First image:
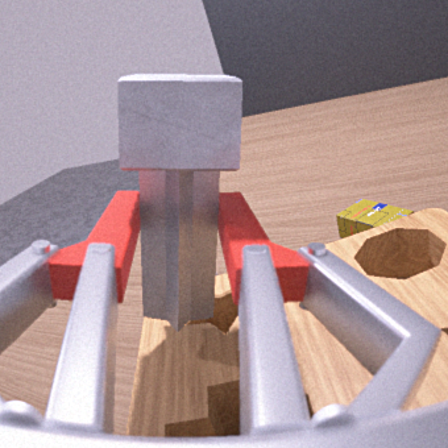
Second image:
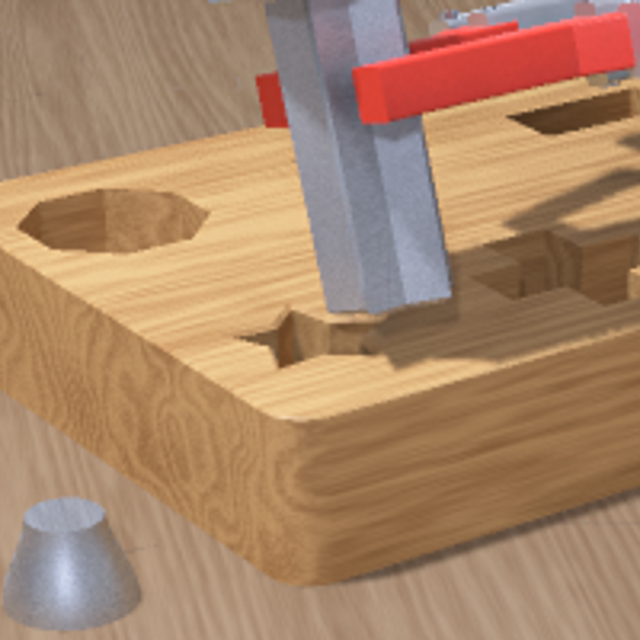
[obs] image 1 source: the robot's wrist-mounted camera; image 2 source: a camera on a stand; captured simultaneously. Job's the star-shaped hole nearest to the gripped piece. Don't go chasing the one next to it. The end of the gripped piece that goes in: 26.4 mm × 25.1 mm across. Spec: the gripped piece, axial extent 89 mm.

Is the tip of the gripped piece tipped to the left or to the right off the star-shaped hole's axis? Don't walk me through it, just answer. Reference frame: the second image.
Right
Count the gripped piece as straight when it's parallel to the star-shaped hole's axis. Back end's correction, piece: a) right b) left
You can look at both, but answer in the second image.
a
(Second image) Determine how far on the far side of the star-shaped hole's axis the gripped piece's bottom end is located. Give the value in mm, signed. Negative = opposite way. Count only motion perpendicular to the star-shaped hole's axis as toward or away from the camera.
-8.1
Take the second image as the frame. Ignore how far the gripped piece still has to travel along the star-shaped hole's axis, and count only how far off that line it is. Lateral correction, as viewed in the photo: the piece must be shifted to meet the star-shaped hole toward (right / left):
Left
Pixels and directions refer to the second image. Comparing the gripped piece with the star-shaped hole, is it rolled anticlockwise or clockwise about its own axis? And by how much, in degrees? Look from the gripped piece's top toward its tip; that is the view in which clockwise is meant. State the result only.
1° anticlockwise
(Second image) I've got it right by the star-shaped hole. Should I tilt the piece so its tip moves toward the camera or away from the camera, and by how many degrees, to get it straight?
Tip away from the camera, 14°
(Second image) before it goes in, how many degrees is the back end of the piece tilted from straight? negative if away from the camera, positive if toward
-14°
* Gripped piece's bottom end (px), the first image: x=178, y=313
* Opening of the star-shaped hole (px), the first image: x=222, y=307
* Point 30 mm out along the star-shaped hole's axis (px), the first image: x=203, y=246
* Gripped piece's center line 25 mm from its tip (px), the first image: x=178, y=256
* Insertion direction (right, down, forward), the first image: [0.28, 0.94, 0.19]
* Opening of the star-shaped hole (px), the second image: x=312, y=335
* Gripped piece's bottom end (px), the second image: x=397, y=305
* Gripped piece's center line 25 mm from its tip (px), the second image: x=372, y=178
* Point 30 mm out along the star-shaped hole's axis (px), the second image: x=306, y=191
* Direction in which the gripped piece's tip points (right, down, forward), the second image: [0.17, 0.94, 0.31]
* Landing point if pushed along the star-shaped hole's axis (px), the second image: x=398, y=349
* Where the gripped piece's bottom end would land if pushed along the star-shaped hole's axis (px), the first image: x=184, y=330
